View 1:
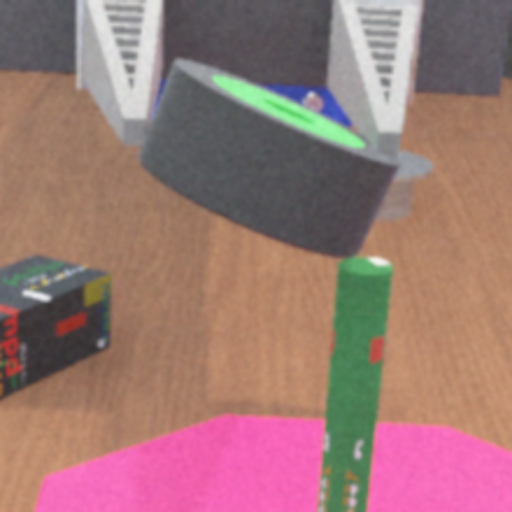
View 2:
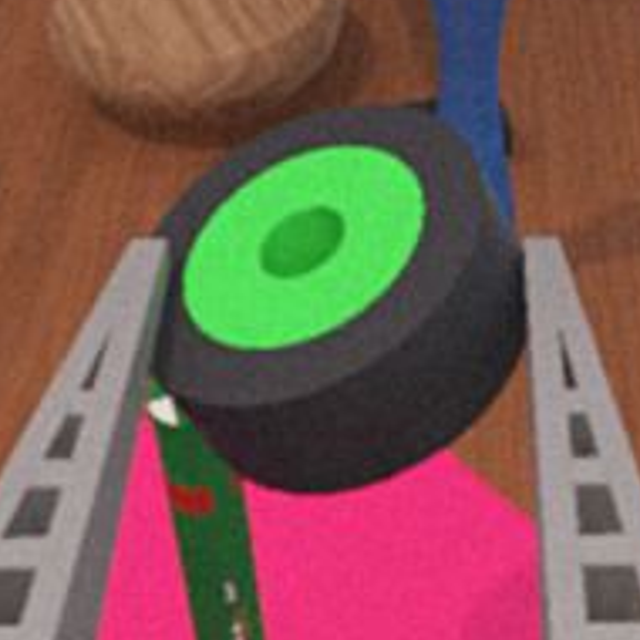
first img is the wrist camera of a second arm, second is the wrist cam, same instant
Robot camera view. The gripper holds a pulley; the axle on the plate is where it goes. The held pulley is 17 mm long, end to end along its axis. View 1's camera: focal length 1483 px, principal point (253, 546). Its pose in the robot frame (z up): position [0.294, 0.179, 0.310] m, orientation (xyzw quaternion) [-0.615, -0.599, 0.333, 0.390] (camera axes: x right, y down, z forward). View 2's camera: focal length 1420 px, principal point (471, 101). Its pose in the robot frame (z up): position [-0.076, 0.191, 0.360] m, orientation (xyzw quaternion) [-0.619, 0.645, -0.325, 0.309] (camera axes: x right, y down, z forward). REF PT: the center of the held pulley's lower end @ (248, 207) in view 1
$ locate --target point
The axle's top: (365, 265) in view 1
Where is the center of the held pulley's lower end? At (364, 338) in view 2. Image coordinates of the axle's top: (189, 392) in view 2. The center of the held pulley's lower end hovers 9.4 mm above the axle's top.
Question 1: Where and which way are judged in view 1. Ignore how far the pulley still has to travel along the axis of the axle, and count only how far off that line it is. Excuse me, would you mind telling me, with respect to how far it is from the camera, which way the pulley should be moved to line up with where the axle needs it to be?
Farther from the camera
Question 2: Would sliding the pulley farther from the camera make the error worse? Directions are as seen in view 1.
No
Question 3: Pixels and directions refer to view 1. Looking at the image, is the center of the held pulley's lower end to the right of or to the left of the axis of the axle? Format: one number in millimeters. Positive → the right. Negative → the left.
-21
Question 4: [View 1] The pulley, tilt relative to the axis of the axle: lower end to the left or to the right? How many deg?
20° left
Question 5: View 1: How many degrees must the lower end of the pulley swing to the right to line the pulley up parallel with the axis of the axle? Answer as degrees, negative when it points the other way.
20
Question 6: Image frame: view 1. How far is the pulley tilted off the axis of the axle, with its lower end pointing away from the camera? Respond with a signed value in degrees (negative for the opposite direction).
-6
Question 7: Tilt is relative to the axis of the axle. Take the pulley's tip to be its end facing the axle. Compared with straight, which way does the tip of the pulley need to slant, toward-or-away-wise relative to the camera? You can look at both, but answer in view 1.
Away from the camera
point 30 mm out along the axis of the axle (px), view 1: (382, 92)
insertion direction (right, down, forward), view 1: [-0.06, 0.88, 0.47]
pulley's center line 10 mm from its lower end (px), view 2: (329, 284)
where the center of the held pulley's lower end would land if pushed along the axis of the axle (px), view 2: (367, 393)
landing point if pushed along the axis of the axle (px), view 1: (245, 259)
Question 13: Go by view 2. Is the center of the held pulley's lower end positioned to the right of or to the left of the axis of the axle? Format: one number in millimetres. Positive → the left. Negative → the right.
-21
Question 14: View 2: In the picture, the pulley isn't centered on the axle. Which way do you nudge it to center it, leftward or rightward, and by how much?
Leftward, 21 mm
